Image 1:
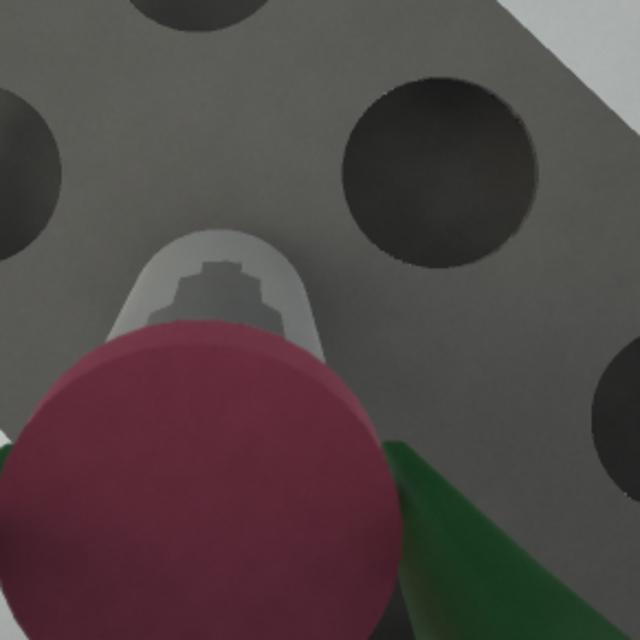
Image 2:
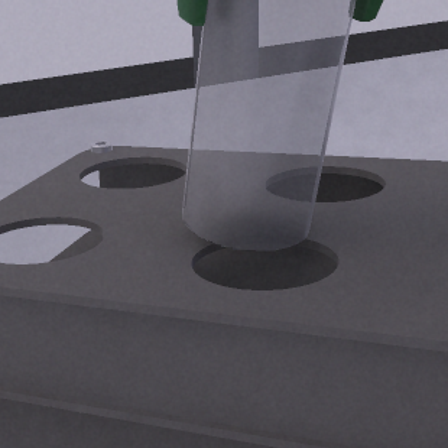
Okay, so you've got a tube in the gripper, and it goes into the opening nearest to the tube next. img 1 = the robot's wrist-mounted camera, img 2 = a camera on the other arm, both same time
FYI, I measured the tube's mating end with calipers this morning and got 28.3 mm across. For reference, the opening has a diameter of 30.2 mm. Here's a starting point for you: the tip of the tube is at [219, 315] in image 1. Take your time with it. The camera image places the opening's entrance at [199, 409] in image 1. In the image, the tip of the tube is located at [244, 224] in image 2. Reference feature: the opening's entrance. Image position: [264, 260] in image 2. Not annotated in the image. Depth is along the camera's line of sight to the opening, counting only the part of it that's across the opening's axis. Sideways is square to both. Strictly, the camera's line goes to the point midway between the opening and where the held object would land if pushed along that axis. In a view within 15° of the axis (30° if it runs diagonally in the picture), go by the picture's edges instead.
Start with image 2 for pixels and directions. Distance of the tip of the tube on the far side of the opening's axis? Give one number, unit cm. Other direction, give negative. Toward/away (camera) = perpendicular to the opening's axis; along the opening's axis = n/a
1.5

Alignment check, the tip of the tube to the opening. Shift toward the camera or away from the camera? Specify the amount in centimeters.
toward, 1.5 cm

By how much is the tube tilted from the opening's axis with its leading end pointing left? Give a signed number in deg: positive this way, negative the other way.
9

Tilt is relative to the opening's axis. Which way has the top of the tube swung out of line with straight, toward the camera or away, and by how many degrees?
Toward the camera, 5°

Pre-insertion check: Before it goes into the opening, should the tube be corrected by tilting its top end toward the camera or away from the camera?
Its top end should be tilted 5° away from the camera.
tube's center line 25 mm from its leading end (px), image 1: [212, 380]
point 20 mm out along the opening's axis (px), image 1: [177, 453]
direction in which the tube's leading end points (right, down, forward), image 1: [0.00, -0.15, 0.99]
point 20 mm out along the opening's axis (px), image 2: [264, 165]
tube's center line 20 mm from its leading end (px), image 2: [258, 137]
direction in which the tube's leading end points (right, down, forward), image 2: [-0.07, 0.82, 0.57]
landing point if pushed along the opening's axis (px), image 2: [244, 234]
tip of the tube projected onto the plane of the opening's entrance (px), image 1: [221, 313]

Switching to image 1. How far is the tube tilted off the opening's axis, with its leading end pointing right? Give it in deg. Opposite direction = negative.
-9

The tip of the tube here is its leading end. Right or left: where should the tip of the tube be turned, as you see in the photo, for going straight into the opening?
right

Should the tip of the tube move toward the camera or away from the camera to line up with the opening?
away

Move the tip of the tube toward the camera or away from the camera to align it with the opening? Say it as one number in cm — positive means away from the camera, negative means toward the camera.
1.5
